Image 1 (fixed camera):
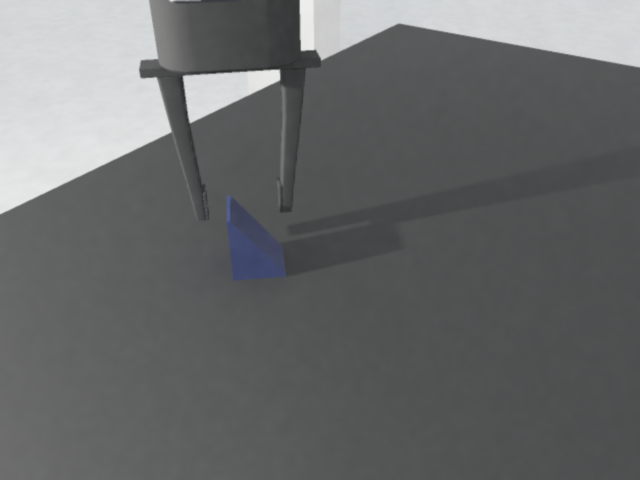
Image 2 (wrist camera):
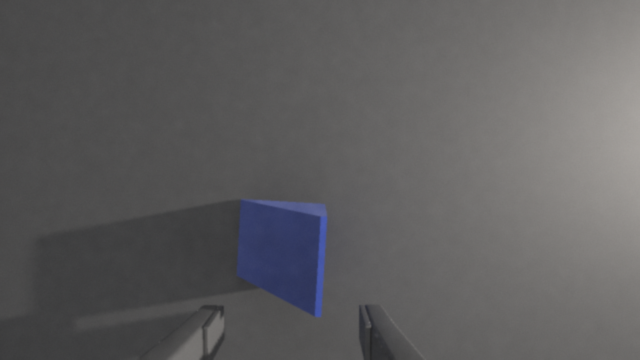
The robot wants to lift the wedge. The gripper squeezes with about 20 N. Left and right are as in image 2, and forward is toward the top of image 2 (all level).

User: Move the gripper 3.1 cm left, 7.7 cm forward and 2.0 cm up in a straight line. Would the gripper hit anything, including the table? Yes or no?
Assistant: Yes
